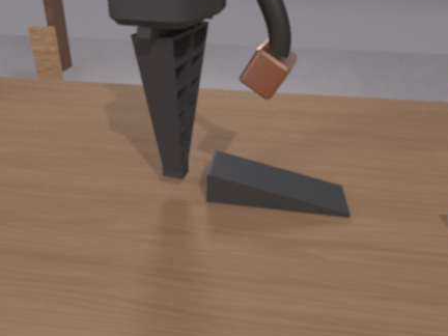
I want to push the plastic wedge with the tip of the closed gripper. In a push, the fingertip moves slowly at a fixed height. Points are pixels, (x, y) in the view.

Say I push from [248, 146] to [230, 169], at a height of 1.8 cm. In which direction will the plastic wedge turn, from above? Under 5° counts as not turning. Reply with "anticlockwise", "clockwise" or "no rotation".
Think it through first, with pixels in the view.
In the view, it goes mostly down.
The center of mass is at [259, 184]. Projected to the push's height, it's at [260, 174].
The push's line passes left of the center of mass.
Pushing down, left of the center of mass, turns it counterclockwise.
Answer: anticlockwise
